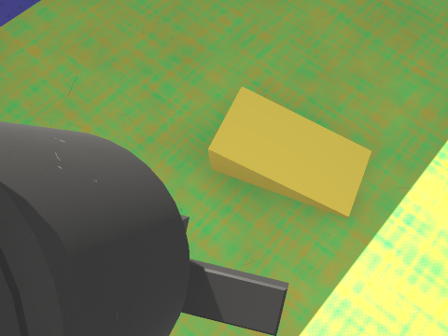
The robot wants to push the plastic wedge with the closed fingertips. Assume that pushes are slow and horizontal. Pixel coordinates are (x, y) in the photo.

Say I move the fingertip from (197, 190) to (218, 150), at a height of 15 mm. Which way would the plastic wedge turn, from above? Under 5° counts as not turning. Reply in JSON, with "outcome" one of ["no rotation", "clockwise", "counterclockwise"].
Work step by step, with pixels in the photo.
In the photo, it goes mostly up.
The center of mass is at (275, 148). Projected to the push's height, it's at (275, 143).
The push's line passes left of the center of mass.
Pushing up, left of the center of mass, turns it clockwise.
Answer: {"outcome": "clockwise"}
